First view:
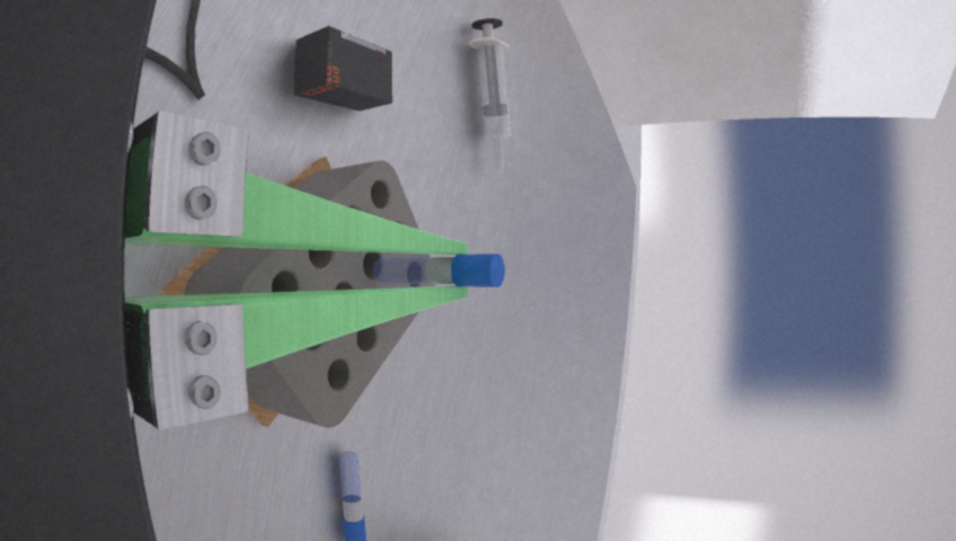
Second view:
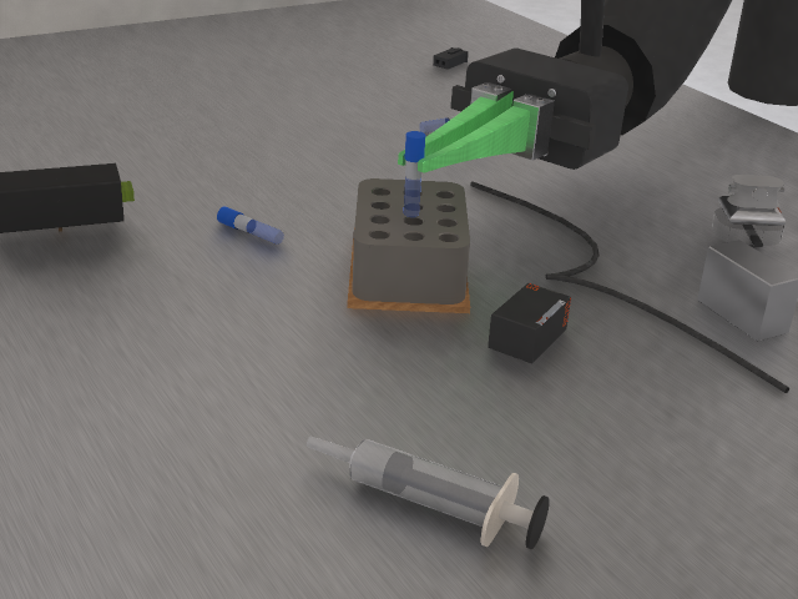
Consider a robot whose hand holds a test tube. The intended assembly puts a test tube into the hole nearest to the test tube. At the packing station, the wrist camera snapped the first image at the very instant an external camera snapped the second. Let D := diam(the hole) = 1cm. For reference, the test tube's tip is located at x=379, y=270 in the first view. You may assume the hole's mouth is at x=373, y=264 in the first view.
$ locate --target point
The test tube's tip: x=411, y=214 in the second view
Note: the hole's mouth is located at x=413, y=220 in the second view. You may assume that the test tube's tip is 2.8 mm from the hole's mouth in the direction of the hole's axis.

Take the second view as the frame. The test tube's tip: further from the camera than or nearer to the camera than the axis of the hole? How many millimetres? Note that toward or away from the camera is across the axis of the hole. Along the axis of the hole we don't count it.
1.3 mm further
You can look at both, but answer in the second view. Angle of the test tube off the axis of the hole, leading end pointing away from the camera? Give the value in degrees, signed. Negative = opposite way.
0
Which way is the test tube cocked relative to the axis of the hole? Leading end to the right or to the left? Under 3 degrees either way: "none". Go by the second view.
none
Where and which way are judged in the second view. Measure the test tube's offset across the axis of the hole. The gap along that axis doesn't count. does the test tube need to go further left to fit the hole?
no
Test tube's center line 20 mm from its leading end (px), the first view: x=428, y=270
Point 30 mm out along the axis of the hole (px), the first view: x=448, y=264
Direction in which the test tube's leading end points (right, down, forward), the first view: [-0.88, 0.00, 0.48]
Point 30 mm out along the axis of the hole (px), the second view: x=416, y=167
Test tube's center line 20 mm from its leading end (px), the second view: x=413, y=179
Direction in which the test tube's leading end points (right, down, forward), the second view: [-0.05, 0.87, 0.50]
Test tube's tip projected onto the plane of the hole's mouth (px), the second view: x=410, y=219
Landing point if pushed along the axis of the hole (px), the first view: x=373, y=270
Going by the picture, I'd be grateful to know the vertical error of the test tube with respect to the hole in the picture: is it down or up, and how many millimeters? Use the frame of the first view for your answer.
Down, 2.0 mm
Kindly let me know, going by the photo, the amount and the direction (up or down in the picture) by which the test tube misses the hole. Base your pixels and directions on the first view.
Down, 2.0 mm
